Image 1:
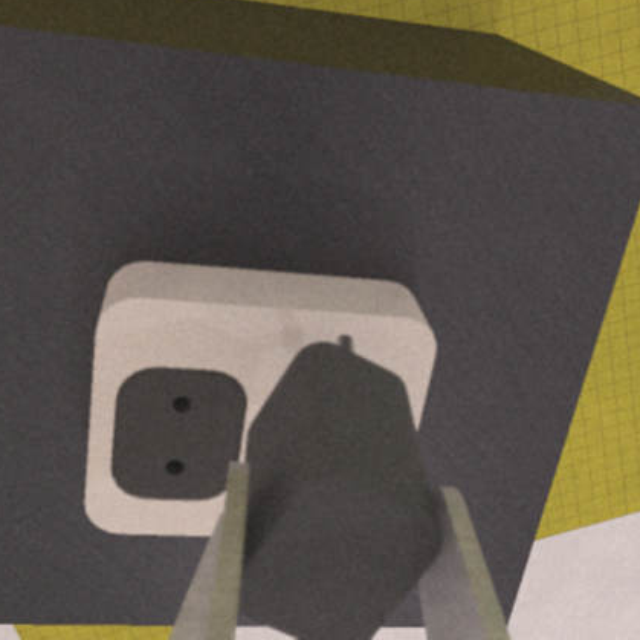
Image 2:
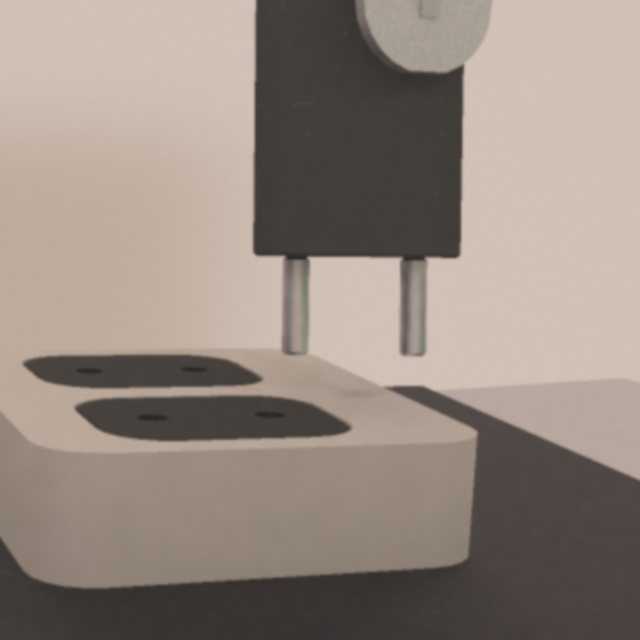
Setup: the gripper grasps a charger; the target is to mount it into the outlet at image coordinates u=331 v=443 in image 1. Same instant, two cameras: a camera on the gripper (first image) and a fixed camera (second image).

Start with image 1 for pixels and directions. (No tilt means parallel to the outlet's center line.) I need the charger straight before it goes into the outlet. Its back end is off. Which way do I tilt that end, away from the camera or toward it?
Away from the camera.
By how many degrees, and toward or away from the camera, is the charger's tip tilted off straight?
2 degrees, away from the camera.
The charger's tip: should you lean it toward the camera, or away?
toward
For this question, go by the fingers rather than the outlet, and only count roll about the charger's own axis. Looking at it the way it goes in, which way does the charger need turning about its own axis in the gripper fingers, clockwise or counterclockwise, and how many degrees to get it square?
21° counterclockwise
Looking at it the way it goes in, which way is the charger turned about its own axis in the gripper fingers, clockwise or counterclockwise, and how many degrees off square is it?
21° clockwise
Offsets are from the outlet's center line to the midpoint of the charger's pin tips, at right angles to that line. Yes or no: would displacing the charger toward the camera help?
No
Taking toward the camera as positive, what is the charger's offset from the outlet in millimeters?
27.2 mm
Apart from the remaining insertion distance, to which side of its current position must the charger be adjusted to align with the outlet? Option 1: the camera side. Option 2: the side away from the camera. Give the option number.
2
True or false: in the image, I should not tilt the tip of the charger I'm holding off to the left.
False
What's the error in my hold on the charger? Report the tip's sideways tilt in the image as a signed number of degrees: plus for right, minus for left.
6°
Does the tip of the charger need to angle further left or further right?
Further left
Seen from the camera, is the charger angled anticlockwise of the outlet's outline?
No
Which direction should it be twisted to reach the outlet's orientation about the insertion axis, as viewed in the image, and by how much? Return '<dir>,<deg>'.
counterclockwise,21
